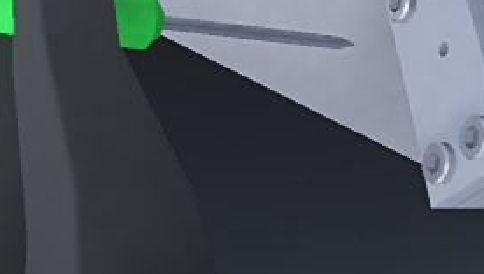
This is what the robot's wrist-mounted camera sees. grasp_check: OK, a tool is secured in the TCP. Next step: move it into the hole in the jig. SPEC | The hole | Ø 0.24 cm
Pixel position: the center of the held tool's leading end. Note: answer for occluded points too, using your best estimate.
(354,44)
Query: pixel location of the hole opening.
(443,49)
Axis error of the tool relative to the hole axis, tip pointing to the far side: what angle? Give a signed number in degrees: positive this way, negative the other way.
-1
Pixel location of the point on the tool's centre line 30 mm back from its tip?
(179,24)
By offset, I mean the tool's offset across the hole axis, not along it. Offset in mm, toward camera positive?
-3.4 mm
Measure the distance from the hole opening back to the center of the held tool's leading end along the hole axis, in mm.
15.4 mm
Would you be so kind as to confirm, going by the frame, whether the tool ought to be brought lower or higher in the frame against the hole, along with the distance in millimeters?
Higher, 1.1 mm
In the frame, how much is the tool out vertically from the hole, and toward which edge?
1.1 mm, toward the bottom edge
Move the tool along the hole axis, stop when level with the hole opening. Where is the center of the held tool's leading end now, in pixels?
(429,54)
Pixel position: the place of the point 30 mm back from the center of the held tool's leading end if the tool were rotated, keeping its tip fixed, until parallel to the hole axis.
(181,21)
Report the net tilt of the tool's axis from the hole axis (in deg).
2 degrees
